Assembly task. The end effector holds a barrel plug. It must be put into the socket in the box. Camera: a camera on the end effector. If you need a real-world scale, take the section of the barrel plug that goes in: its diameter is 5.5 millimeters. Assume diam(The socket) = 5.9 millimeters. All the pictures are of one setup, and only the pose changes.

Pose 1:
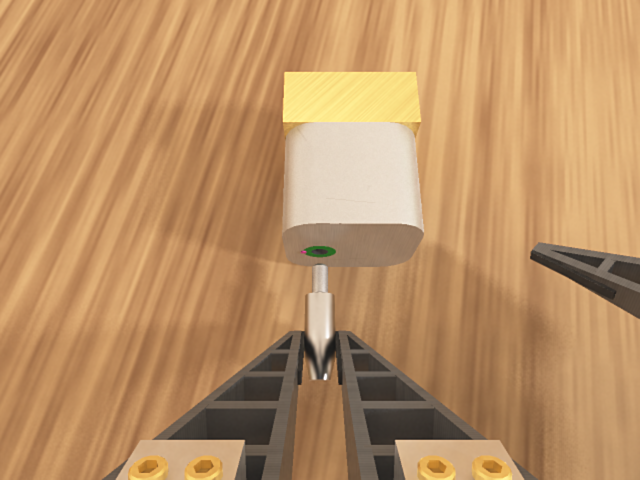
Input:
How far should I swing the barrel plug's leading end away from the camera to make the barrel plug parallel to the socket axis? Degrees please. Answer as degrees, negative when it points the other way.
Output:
0
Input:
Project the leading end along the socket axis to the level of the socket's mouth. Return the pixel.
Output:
(320, 251)

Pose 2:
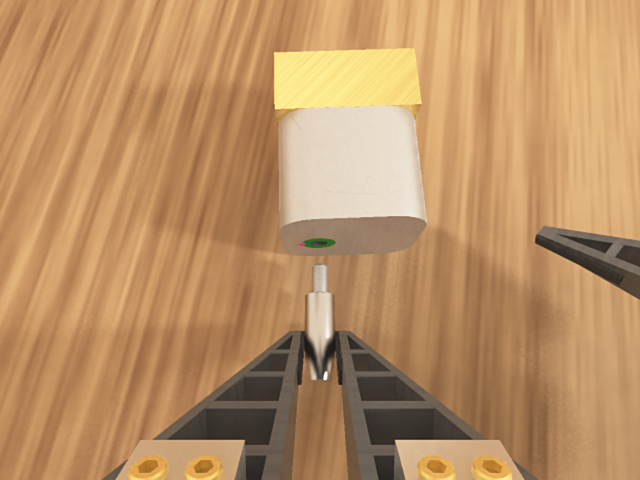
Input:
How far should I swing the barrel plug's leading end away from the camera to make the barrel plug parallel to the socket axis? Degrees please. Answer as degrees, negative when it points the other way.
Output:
-5
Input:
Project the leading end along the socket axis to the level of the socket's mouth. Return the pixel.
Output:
(319, 247)

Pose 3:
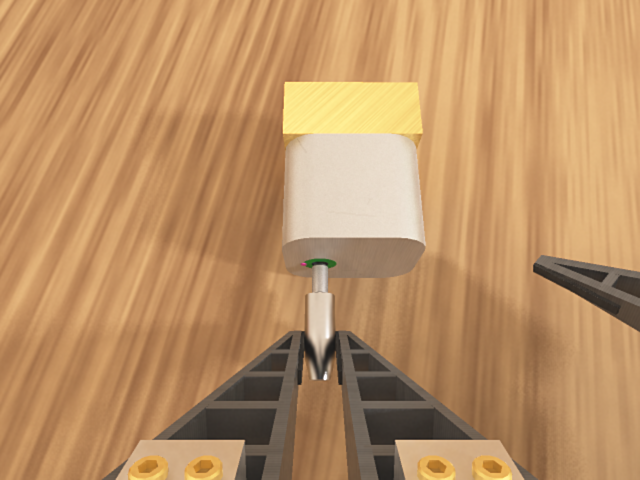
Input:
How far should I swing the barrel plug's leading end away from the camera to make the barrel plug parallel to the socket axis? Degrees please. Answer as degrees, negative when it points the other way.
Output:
0
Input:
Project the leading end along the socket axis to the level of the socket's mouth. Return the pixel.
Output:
(320, 263)

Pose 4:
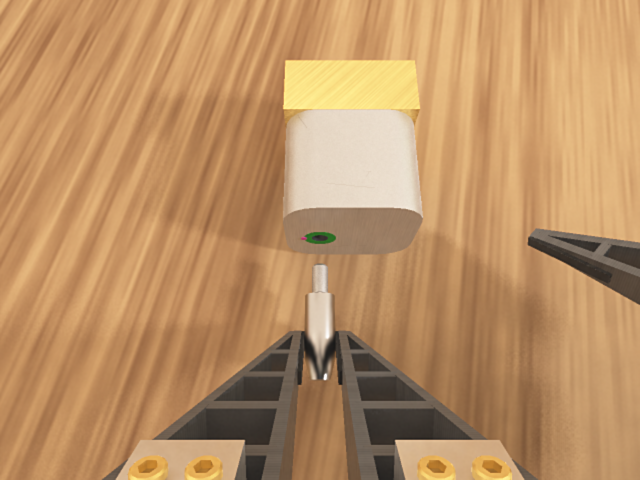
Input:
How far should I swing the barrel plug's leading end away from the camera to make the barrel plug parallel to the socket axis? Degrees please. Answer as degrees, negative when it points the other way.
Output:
0
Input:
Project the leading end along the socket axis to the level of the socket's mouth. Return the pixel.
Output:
(319, 238)

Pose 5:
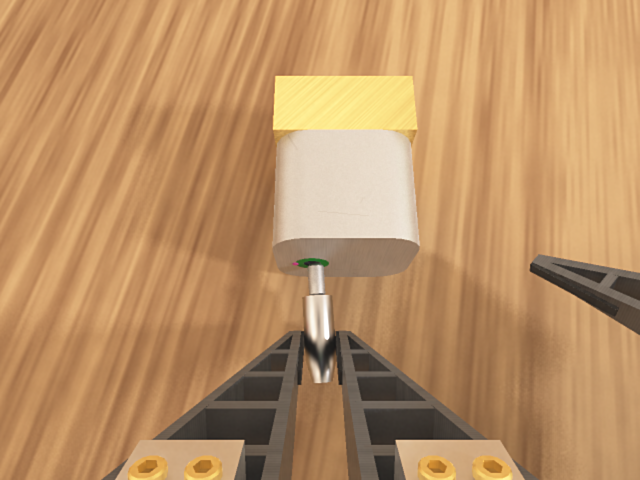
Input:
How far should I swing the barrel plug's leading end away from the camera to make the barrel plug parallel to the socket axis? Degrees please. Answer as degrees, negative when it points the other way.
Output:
7
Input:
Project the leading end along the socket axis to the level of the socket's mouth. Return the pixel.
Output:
(315, 263)

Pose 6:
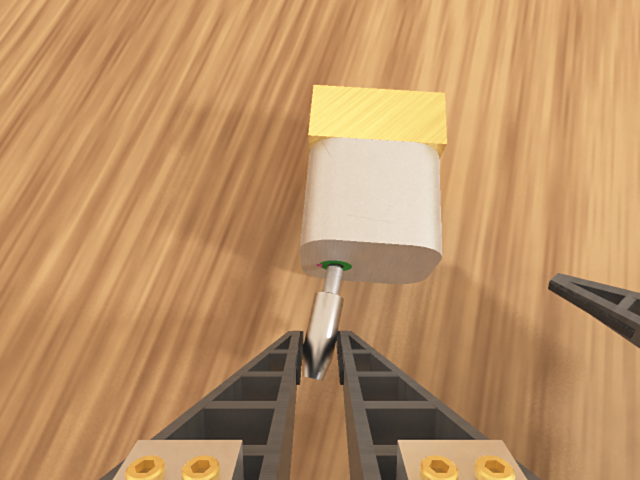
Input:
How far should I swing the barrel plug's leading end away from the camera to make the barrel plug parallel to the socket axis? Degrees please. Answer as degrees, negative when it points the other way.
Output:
0
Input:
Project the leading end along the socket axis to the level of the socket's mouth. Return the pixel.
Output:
(335, 264)

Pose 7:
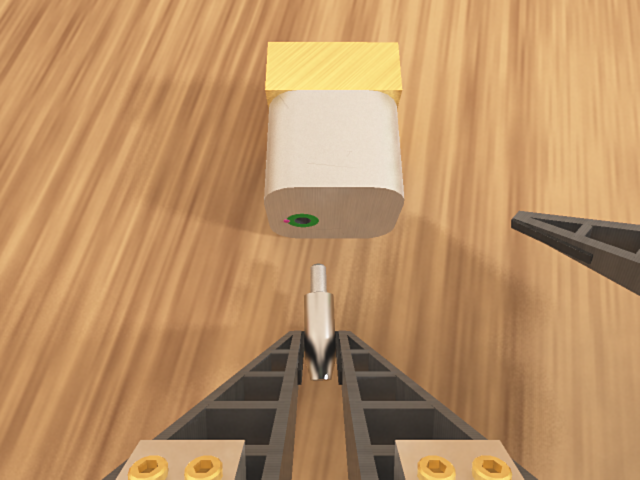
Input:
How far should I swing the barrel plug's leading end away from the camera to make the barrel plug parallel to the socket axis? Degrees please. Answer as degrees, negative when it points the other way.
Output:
-1
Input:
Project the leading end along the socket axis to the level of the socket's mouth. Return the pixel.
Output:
(318, 224)

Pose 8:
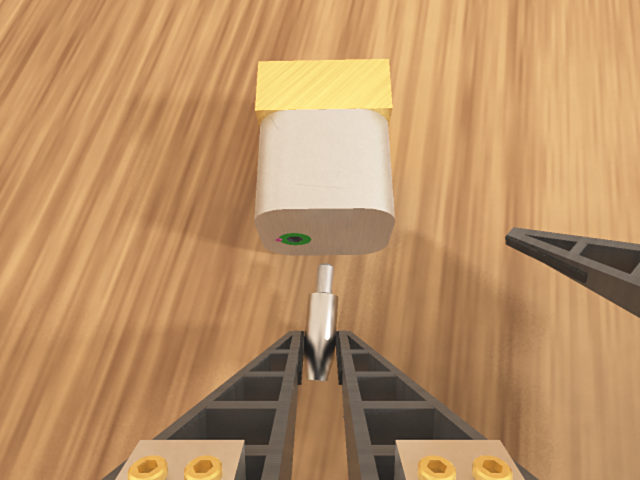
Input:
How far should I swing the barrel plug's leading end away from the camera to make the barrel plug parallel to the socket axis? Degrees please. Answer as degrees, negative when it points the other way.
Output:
2
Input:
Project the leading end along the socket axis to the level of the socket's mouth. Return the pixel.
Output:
(325, 239)
